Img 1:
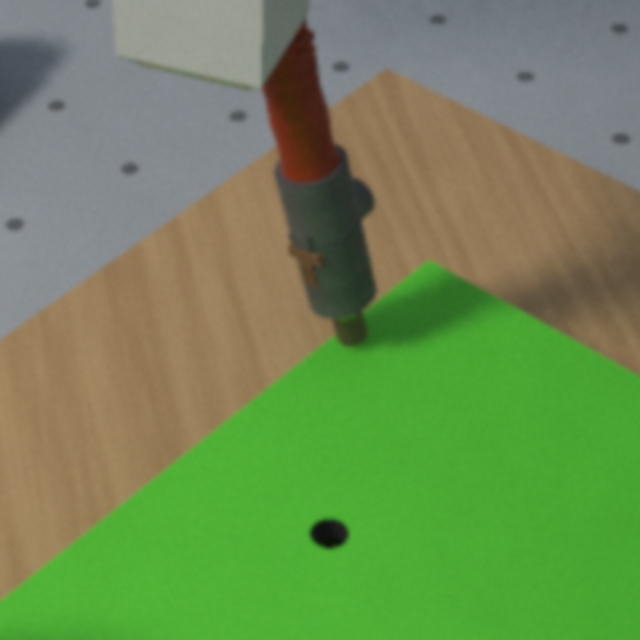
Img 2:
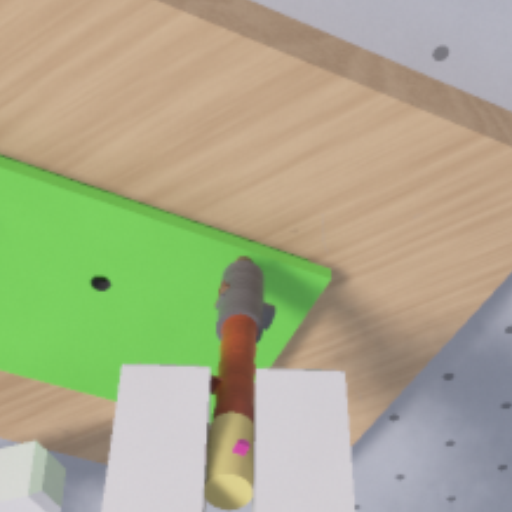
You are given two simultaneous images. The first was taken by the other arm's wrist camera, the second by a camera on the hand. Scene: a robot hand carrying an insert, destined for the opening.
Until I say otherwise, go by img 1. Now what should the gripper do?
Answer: Swing the insert's rear end 14° right and 3° towards the camera, pivoting on its leading end. Move the insert 1 mm left and 29 mm towards the camera. Then slide it straight in.
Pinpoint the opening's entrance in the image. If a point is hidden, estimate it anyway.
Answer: (329, 533)
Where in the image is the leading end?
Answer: (352, 336)
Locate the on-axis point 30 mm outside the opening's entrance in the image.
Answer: (342, 319)
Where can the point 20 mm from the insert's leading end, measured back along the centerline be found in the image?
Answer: (317, 193)
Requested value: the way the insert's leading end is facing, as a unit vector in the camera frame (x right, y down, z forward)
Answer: [0.28, 0.62, 0.73]
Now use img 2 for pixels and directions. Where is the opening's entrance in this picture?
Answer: (100, 283)
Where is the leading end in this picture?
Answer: (244, 263)
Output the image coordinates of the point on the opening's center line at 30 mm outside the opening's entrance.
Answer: (79, 401)
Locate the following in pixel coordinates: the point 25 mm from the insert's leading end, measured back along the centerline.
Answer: (239, 335)
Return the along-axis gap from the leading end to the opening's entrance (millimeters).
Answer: 1
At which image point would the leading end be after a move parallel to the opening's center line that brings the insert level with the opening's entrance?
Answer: (244, 260)
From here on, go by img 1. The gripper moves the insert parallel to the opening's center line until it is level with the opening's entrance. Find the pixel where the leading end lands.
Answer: (352, 342)
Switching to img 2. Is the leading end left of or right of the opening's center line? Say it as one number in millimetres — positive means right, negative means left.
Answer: 27
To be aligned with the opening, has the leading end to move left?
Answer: yes
